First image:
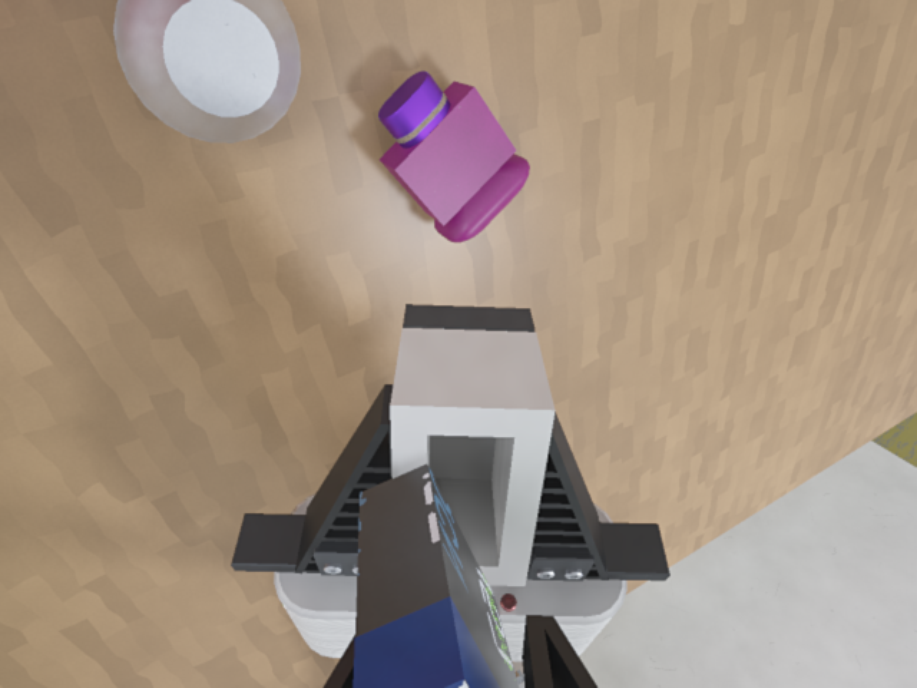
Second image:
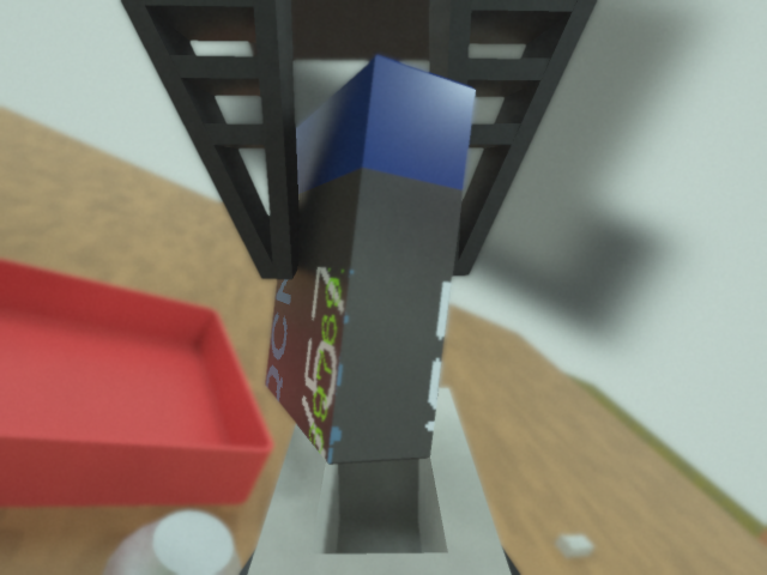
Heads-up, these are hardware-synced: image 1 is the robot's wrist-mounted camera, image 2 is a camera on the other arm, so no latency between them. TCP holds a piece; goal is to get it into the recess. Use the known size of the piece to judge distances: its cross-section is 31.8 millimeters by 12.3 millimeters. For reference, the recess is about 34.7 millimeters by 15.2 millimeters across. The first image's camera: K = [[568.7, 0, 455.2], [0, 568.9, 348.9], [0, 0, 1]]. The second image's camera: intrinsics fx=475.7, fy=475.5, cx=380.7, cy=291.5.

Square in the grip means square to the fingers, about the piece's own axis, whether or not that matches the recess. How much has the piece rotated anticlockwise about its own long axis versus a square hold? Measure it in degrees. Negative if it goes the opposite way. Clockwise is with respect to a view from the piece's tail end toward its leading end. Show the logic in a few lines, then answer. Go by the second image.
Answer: Across its leading end, its midline runs from (288, 417) to (372, 416)
Square in the fingers, that would run from (287, 412) to (376, 421)
So it's rolled about 22° anticlockwise
So: 22
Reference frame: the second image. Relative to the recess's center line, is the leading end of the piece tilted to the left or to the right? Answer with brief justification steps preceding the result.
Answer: Leading end at (332, 416)
30 mm back along its center line: (357, 199)
If it were straight, that would be at (324, 194)
The difference has a component of 31.8 px to the right
At about 7.78 px/mm, that's 31.8 / 7.78 = 4.1 mm
Its tail end leans asin(4.1 / 30) = 8° that way, so its leading end points to the left
So: Left
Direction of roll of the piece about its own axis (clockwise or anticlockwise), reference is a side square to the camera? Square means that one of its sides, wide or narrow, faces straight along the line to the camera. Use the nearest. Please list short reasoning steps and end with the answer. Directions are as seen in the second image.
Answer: Across its leading end, its midline runs from (288, 417) to (372, 416)
Square to the camera, that would run from (287, 412) to (376, 421)
So it's rolled about 21° anticlockwise
So: Anticlockwise
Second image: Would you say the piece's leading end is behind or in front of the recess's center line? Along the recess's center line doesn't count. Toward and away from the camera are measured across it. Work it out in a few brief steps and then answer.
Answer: The second image: leading end at (332, 416), recess at (378, 460)
The first image: leading end at (430, 546), recess at (465, 506)
Let g be the gap along the axis, d the offset away from the second image's camera, and s the offset to the right in the second image
s ≈ -6.4 mm
In the second image it looks 5.7 mm out along the axis: 0.83 g + 0.56 d + 0.03 s = 5.7
In the first image it looks 6.6 mm out along the axis: 0.74 g - 0.67 d + 0.01 s = 6.6
Solving: g = 7.9 mm, d = -1.2 mm
So: In front
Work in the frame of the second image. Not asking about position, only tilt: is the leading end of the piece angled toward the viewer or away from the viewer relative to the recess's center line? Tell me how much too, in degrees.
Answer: Toward, 12°
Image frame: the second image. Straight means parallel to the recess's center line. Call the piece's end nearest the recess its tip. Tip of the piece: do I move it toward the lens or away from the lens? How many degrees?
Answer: Away from the lens, 12°
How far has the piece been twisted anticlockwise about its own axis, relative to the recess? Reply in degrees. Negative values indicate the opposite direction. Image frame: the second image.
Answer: 24
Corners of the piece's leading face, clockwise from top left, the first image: (360, 491), (426, 462), (494, 594), (434, 620)
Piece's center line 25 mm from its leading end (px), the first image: (448, 665)
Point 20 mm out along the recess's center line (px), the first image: (468, 603)
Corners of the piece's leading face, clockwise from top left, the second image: (264, 386), (335, 387), (429, 459), (327, 466)
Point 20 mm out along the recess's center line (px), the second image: (377, 329)
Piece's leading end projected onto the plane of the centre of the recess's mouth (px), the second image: (333, 467)
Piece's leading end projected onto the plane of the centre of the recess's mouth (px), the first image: (432, 511)
